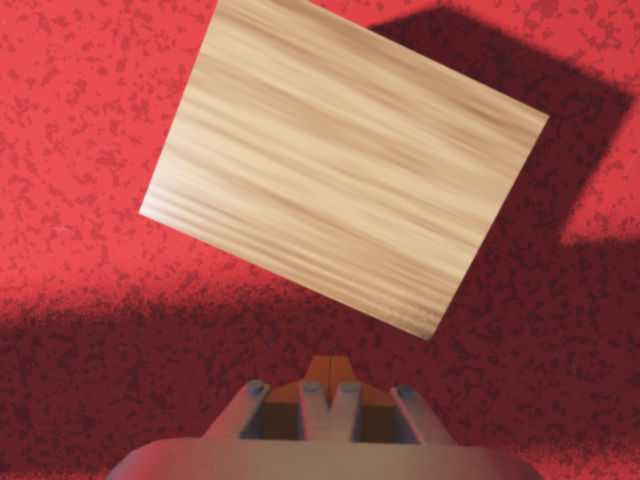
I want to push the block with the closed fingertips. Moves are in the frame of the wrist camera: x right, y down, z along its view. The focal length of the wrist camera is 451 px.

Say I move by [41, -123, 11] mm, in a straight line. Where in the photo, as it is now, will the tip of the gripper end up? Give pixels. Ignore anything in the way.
[445, 26]

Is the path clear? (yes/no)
no

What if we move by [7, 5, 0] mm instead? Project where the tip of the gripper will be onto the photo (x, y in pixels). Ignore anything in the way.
[352, 398]

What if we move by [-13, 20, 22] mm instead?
[294, 419]
